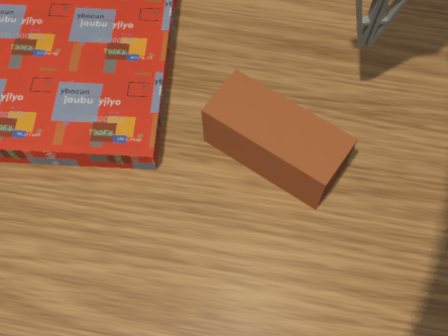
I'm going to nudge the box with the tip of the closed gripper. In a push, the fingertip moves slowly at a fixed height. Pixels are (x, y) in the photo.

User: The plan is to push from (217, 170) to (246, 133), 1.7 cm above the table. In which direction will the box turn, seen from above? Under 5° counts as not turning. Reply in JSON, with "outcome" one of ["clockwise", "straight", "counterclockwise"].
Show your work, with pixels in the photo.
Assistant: In the photo, it goes mostly up.
The center of mass is at (276, 140). Projected to the push's height, it's at (275, 144).
The push's line passes left of the center of mass.
Pushing up, left of the center of mass, turns it clockwise.
Answer: {"outcome": "clockwise"}
